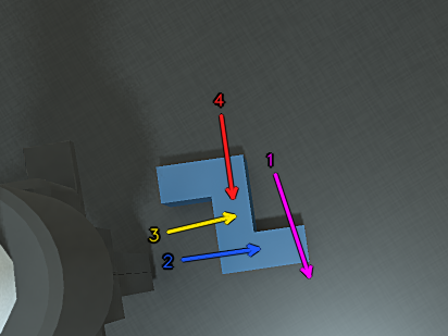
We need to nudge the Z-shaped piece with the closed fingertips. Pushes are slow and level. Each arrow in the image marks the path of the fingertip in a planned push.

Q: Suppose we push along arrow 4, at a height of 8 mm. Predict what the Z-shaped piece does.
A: It slides along with almost no turn.
